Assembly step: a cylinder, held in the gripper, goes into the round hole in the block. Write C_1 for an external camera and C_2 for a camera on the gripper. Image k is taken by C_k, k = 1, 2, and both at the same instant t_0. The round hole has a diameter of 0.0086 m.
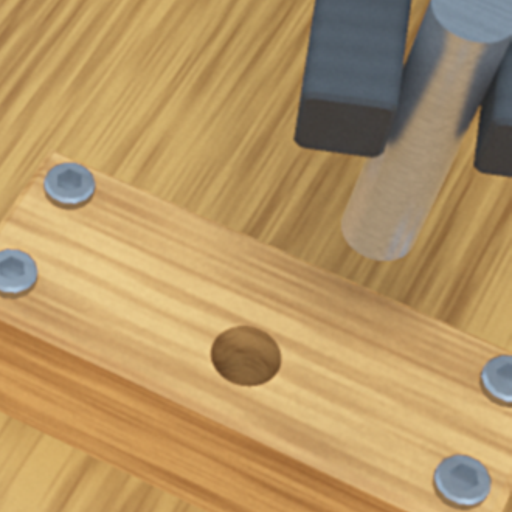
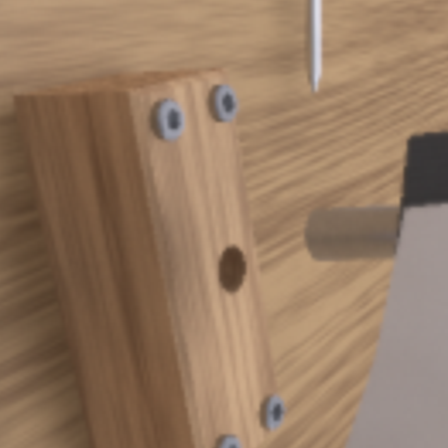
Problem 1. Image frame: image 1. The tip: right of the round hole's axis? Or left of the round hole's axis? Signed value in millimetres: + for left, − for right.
-11
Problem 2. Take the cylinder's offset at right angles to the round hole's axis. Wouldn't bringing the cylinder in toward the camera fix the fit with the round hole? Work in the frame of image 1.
Yes
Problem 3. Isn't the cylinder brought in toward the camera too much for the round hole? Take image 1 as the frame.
No
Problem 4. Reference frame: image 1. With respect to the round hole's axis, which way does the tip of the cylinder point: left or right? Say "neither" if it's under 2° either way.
Left
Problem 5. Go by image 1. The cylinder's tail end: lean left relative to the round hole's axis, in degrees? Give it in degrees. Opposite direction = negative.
-4
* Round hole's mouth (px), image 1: (246, 355)
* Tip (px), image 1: (378, 229)
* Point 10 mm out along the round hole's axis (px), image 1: (257, 310)
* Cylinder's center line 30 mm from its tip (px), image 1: (456, 51)
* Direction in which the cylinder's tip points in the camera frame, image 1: [-0.09, 0.55, 0.83]
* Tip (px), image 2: (319, 234)
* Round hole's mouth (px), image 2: (232, 269)
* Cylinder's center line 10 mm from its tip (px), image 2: (375, 232)
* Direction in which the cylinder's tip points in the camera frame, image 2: [-0.93, 0.03, 0.38]
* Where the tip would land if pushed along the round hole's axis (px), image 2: (197, 232)
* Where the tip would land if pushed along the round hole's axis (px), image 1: (343, 338)
